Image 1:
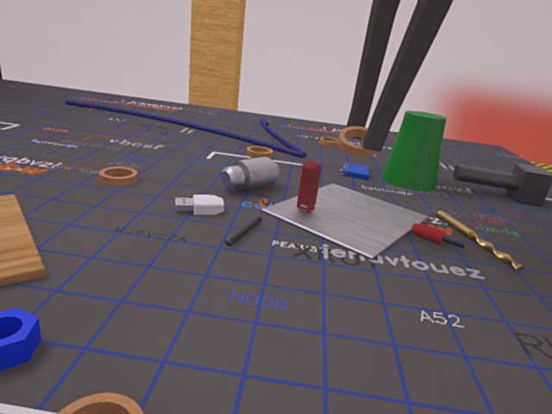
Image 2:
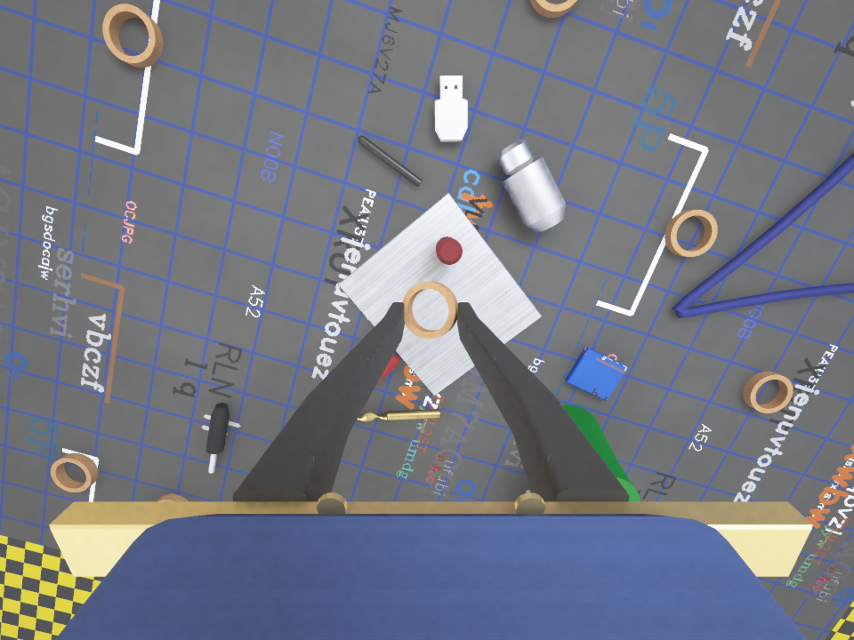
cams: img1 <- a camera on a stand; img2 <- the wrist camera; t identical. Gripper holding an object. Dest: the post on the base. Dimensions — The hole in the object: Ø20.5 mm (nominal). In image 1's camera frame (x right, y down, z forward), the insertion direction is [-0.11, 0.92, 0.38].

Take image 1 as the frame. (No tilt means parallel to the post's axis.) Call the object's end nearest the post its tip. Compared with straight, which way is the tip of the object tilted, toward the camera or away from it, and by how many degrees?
Away from the camera, 20°
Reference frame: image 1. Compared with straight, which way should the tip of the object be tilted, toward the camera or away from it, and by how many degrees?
Toward the camera, 20°
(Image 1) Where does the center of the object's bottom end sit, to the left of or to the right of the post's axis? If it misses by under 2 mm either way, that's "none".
right
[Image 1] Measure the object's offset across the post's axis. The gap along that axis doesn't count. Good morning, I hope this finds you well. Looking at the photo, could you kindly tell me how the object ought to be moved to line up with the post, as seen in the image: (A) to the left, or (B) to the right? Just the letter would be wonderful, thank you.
A
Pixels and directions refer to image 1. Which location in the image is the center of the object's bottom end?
(357, 145)
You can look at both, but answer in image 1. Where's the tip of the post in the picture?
(312, 163)
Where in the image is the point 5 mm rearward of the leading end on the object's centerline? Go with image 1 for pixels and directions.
(359, 139)
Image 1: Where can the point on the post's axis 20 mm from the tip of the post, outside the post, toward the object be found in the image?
(317, 134)
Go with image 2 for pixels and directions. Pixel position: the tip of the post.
(449, 251)
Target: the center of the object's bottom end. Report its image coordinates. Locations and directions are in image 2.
(431, 309)
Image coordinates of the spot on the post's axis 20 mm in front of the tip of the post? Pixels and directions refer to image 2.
(451, 254)
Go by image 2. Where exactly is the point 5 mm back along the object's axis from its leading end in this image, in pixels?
(428, 310)
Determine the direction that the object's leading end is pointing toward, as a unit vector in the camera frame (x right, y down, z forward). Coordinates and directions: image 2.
[0.32, -0.11, 0.94]
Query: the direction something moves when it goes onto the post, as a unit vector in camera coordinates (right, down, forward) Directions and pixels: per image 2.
[0.00, -0.24, 0.97]
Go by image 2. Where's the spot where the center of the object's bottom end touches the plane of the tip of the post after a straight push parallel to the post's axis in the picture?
(431, 302)
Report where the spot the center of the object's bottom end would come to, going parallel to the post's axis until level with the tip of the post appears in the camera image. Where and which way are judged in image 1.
(353, 169)
